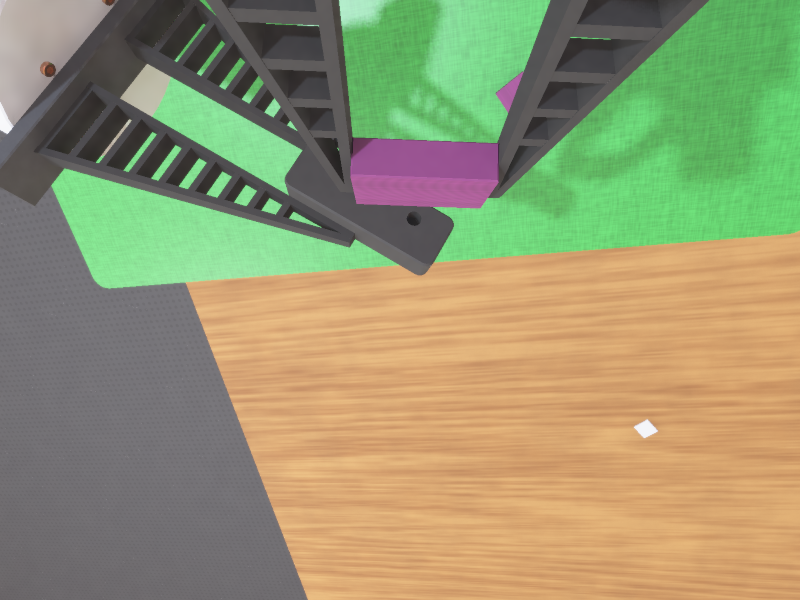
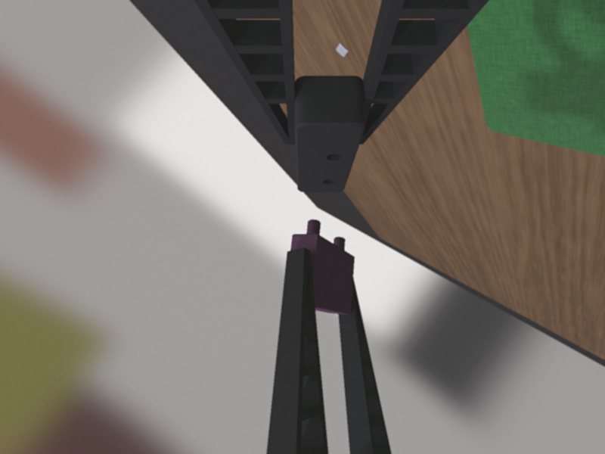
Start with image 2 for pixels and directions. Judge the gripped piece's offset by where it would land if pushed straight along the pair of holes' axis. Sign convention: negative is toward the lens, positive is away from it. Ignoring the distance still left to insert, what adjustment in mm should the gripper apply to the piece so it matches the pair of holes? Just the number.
-10.6
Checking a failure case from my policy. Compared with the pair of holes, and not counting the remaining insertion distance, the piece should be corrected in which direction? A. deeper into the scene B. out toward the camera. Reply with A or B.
B
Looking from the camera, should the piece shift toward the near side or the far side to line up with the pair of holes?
Near side
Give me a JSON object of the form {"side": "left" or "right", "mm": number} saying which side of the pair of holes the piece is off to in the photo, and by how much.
{"side": "left", "mm": 1.6}
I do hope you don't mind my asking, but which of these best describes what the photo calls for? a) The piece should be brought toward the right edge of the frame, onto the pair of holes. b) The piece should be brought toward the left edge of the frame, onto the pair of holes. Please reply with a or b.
a
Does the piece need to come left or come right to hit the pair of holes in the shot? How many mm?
Right, 1.6 mm
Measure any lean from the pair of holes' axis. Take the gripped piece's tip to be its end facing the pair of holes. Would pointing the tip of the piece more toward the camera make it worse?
No
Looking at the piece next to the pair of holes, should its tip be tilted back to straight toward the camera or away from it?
Its tip should be tilted back toward the camera.
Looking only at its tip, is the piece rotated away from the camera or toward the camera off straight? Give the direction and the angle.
Away from the camera, 2°
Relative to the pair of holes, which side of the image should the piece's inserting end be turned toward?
Left
